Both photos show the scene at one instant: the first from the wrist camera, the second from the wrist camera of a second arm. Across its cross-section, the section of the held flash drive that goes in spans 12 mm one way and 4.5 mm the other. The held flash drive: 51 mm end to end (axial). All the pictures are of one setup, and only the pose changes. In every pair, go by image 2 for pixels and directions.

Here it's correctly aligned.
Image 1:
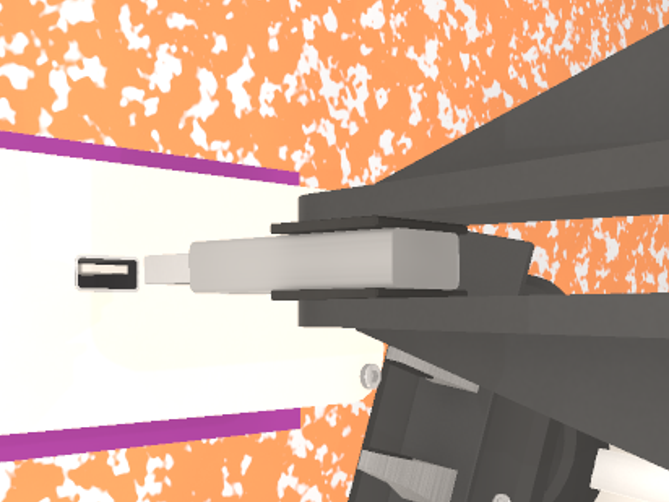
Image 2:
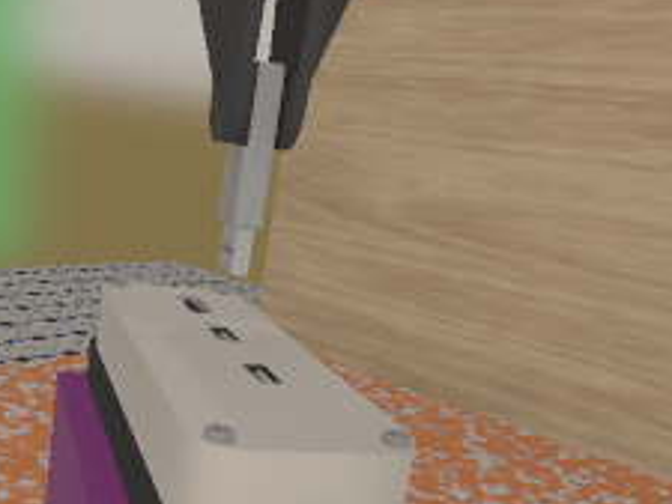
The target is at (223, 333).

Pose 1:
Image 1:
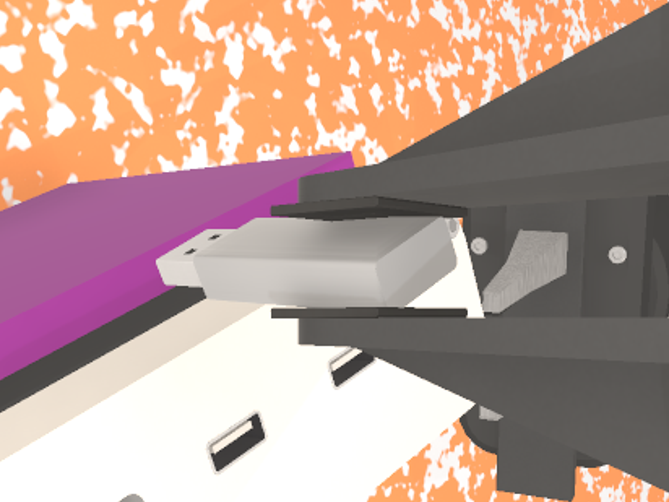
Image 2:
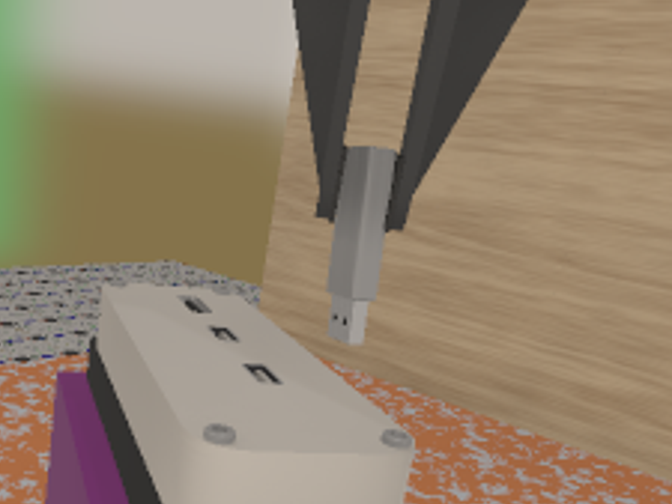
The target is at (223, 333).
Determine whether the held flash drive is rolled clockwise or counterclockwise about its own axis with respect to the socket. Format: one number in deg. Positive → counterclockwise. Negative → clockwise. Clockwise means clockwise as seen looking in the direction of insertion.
5
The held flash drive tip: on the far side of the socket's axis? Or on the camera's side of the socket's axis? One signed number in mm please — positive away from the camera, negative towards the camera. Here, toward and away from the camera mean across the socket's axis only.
11.5
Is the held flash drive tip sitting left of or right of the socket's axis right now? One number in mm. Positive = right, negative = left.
31.8
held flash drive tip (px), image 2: (344, 340)
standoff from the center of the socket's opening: 0.6 mm

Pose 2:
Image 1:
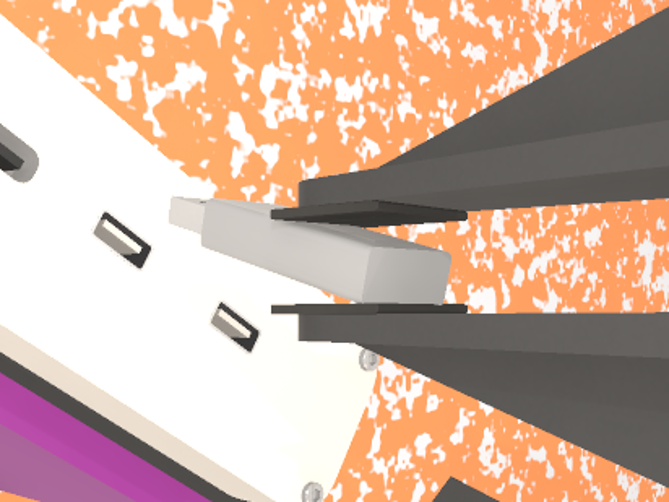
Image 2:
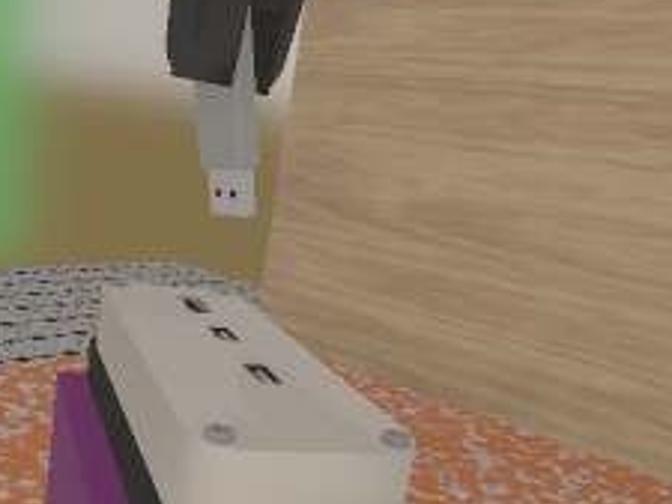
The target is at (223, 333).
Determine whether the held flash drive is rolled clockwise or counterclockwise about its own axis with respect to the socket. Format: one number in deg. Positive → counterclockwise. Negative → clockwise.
30
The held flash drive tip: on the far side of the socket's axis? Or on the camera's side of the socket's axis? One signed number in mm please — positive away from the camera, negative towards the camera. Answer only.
6.8
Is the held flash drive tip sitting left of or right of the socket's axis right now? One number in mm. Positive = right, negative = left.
-1.8
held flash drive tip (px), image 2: (233, 214)
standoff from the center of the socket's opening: 30.4 mm

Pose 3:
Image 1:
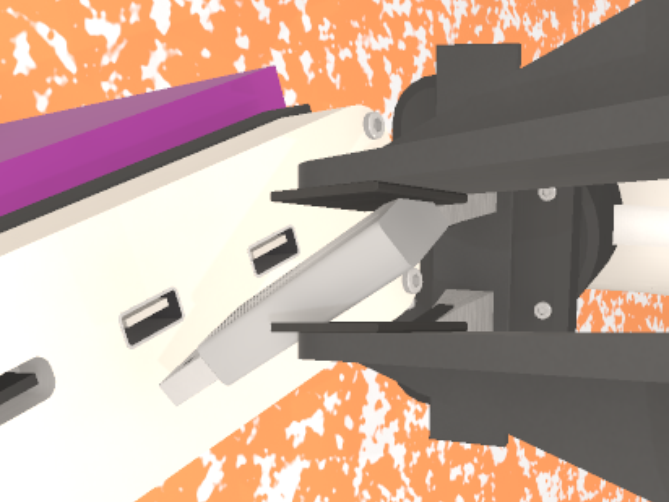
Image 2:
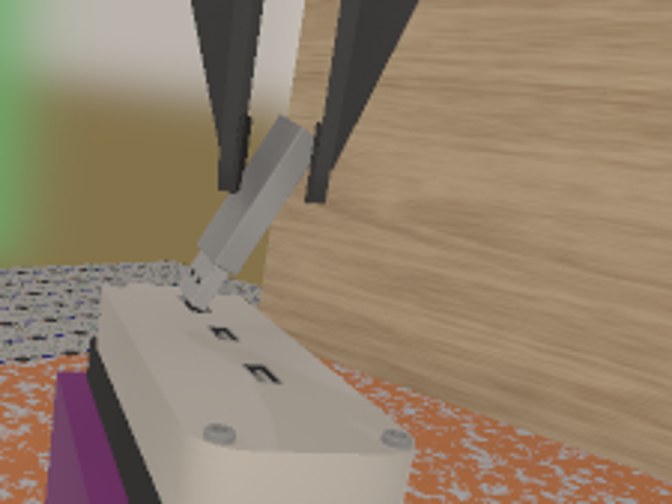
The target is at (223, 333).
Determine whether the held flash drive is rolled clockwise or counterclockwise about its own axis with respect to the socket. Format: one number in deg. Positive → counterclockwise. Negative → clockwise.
8
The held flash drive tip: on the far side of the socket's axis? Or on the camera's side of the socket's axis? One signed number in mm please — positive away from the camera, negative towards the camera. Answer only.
1.2
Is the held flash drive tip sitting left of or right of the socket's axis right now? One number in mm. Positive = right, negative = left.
-9.7
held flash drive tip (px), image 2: (190, 298)
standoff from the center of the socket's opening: 8.0 mm

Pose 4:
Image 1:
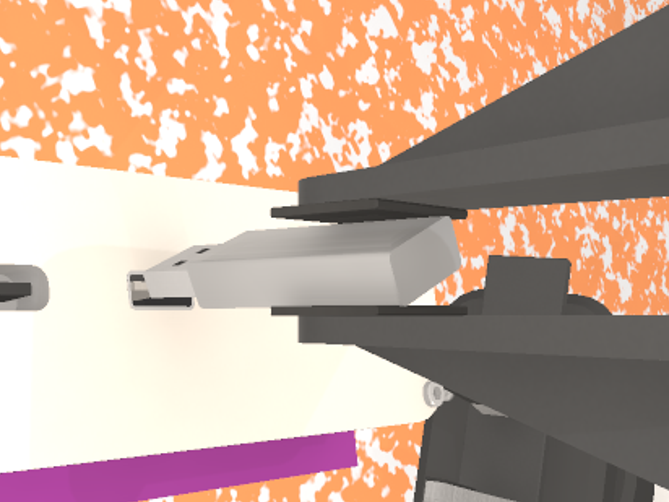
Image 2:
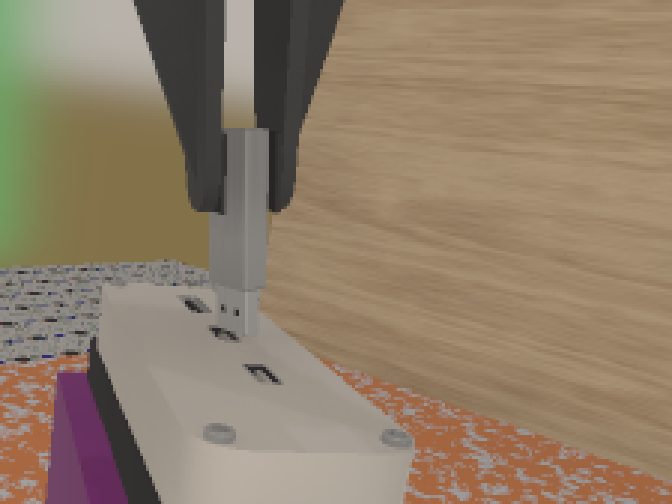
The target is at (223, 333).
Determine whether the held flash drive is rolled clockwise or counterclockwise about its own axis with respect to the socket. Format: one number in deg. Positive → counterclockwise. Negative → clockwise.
24
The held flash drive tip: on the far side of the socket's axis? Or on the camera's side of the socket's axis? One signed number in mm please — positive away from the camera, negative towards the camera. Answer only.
-0.4
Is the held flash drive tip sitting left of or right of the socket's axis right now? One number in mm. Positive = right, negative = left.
3.3
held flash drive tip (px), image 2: (236, 330)
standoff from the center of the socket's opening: 1.4 mm

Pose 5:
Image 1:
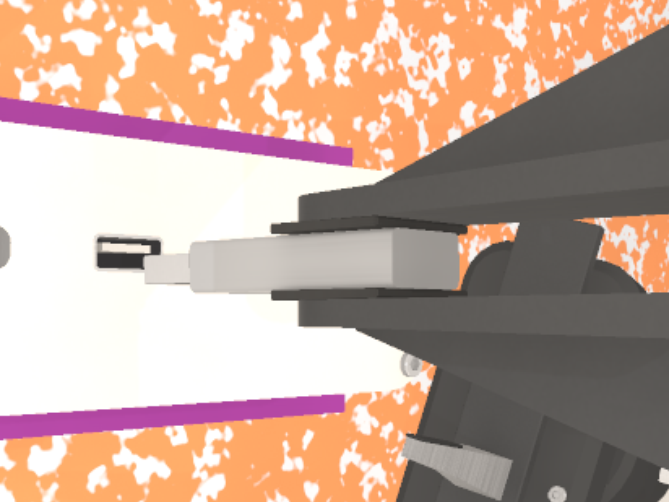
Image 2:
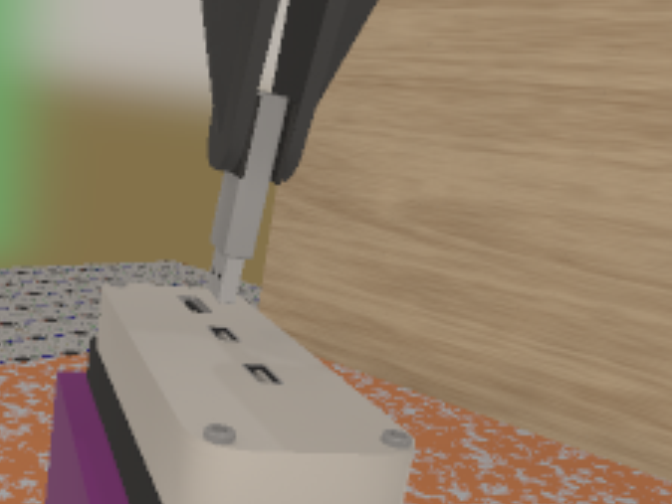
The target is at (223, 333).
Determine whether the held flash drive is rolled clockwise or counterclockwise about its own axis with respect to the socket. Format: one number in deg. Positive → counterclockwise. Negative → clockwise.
0
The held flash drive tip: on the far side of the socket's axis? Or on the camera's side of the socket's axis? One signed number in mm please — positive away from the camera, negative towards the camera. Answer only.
-2.2
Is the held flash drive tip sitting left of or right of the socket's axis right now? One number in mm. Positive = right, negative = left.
-2.2
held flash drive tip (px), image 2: (220, 296)
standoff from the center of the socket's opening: 10.3 mm
